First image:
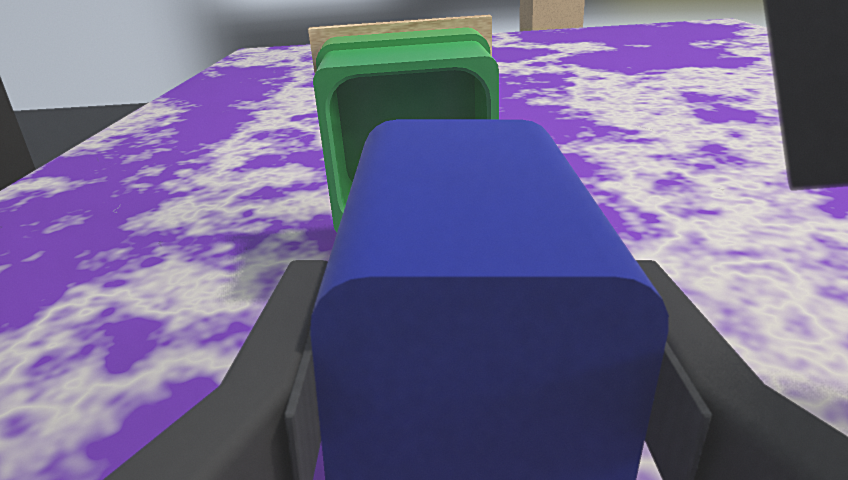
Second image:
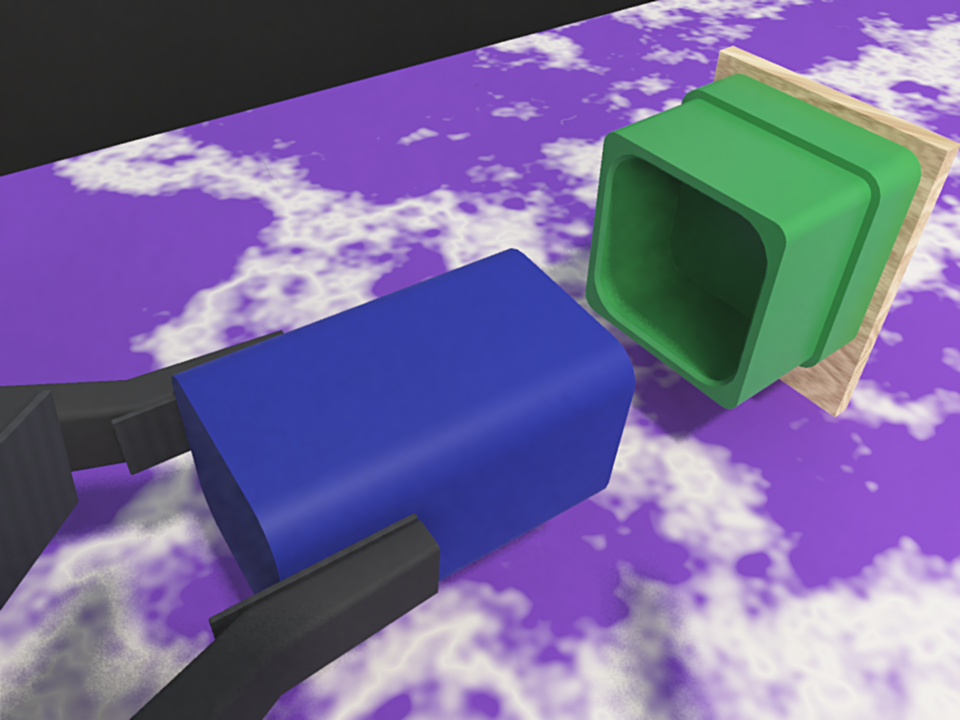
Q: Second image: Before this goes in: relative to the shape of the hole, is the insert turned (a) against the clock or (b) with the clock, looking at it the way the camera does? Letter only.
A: b

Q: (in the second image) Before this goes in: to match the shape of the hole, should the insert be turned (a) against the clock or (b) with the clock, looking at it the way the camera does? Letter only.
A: a

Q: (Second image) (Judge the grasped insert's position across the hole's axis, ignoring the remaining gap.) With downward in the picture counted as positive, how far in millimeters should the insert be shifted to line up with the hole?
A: -7 mm

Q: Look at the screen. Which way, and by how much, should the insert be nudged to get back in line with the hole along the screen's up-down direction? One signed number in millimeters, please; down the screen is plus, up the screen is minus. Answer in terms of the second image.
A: -7 mm

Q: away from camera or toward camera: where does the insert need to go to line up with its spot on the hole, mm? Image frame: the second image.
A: away from camera, 5 mm

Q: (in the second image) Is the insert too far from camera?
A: No

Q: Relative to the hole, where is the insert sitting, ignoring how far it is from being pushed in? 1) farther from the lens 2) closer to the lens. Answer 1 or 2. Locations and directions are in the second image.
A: 2

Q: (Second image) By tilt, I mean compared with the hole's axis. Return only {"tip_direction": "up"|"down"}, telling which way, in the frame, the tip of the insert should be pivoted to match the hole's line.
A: {"tip_direction": "up"}
